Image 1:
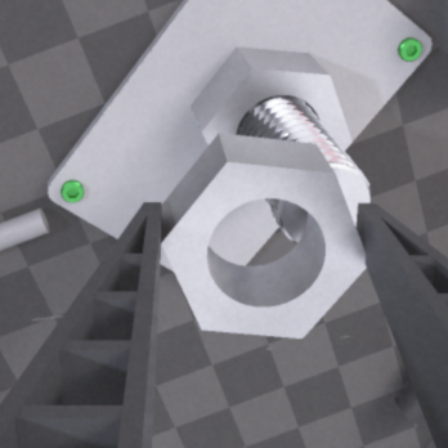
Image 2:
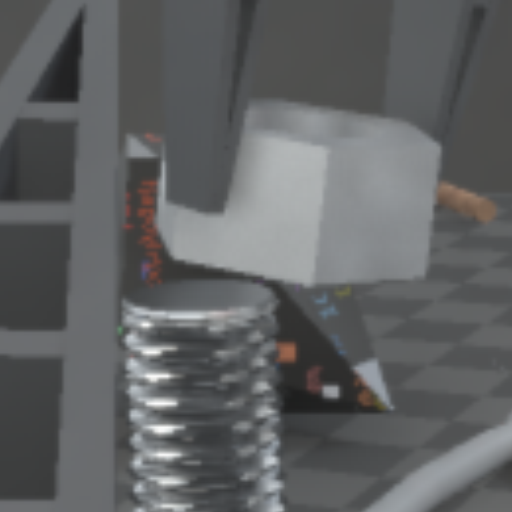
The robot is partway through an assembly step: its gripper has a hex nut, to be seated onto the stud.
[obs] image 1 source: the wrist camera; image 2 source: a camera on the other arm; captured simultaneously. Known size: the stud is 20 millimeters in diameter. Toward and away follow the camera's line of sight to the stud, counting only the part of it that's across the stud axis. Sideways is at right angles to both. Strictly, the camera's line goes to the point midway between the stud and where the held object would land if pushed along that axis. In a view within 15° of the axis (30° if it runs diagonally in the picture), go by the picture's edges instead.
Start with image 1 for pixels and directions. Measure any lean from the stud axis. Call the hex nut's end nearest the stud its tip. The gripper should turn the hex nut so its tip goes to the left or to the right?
So the tip goes to the left.

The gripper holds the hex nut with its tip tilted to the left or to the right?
The tip is tilted to the right.

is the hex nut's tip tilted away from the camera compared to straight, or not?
yes

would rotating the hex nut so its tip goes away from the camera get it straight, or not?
no

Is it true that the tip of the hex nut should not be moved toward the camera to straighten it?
No

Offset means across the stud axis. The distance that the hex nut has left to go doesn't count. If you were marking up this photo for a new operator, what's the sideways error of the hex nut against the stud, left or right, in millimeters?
Left, 13.0 mm

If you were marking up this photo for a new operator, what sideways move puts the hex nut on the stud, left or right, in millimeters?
Right, 13.0 mm

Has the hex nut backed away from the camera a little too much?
No

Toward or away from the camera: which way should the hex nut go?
Away from the camera

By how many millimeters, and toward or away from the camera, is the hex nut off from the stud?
8.2 mm toward the camera.
